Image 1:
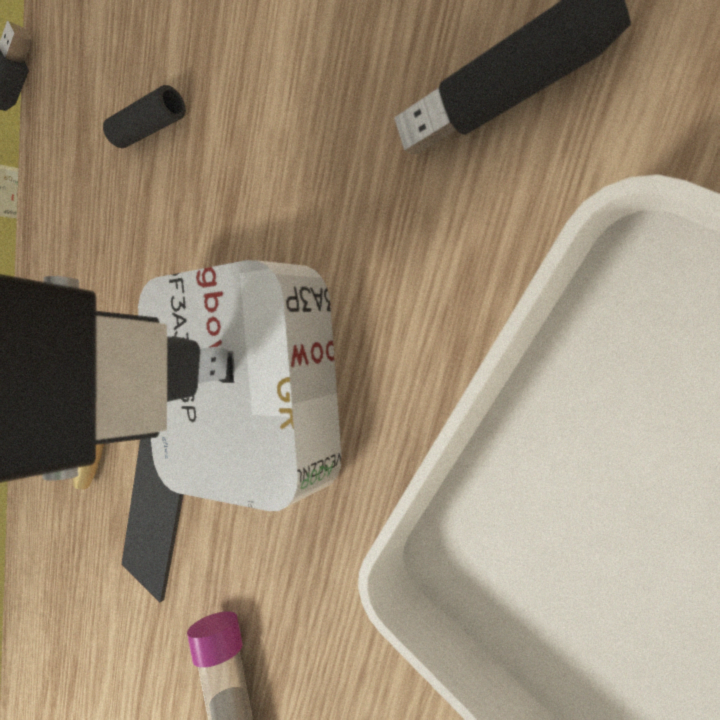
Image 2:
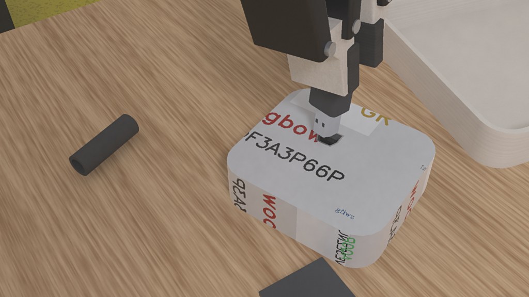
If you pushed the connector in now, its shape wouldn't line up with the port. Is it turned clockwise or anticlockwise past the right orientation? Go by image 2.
It's turned clockwise past it.
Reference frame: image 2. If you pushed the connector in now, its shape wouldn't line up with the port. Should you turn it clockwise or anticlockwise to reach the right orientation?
Turn it anticlockwise.
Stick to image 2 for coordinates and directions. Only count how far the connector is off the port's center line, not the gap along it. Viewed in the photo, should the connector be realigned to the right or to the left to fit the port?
Right
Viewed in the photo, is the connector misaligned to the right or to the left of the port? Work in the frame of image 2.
Left
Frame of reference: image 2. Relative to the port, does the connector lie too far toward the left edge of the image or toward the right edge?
It lies too far toward the left edge.
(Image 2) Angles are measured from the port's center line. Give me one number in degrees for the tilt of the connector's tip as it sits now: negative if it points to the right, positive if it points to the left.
+4°
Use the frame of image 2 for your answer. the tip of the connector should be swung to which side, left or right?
right
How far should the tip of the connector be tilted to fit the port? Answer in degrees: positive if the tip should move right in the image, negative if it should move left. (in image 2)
+4°
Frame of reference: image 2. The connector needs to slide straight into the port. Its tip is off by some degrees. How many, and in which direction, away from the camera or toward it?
7 degrees, toward the camera.
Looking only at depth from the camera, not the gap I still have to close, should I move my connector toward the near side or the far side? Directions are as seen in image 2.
Toward the near side.
